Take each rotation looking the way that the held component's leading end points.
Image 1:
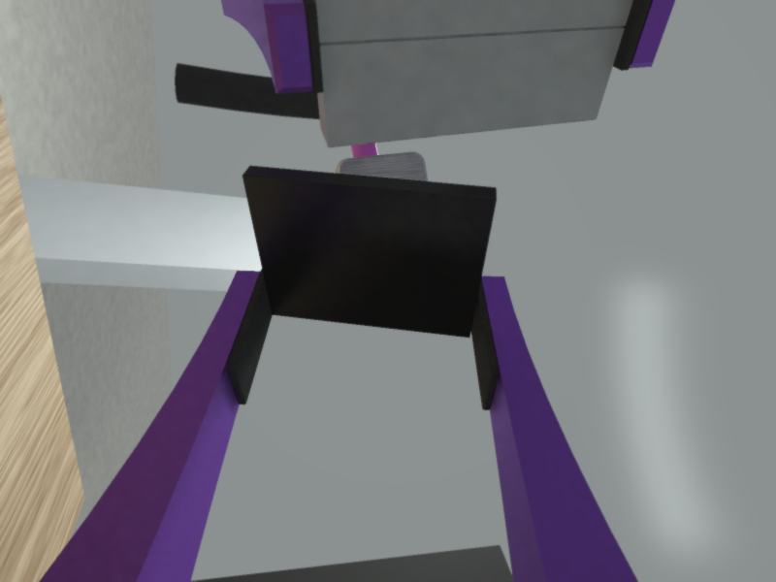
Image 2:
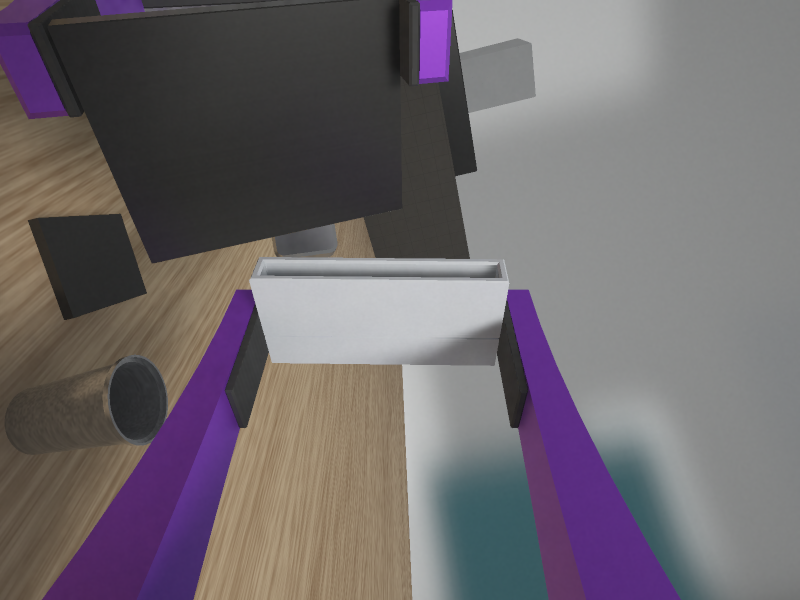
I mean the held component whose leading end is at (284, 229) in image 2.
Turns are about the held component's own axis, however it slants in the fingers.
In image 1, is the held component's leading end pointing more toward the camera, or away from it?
toward
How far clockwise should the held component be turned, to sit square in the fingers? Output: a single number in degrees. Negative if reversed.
7
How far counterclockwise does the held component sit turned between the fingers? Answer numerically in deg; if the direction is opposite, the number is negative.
7
